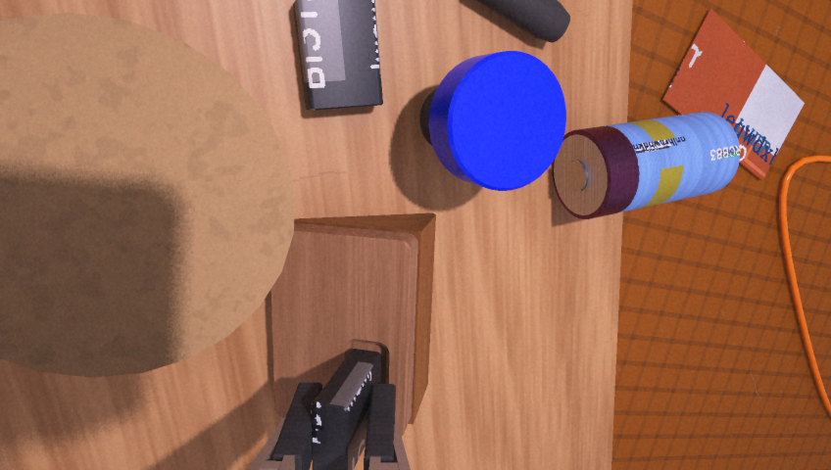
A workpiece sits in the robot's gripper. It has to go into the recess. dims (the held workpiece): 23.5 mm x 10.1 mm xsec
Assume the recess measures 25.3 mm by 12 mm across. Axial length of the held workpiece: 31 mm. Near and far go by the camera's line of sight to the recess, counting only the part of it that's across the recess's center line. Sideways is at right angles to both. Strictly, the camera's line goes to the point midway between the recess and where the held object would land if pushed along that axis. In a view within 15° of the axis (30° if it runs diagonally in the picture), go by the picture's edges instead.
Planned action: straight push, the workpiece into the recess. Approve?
Yes. It's lined up and straight, so guide it straight in.

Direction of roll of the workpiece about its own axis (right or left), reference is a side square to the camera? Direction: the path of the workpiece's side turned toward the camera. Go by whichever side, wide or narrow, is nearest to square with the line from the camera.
Left
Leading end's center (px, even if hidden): [365, 382]
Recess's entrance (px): [366, 380]
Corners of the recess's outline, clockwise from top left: [348, 342], [385, 347], [383, 418], [348, 412]
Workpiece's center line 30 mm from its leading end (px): [330, 441]
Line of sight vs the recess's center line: 35°
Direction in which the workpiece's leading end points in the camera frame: [0.21, -0.23, 0.95]
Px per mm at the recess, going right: 3.1
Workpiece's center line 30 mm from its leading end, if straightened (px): [330, 441]
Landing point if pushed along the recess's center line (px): [367, 381]
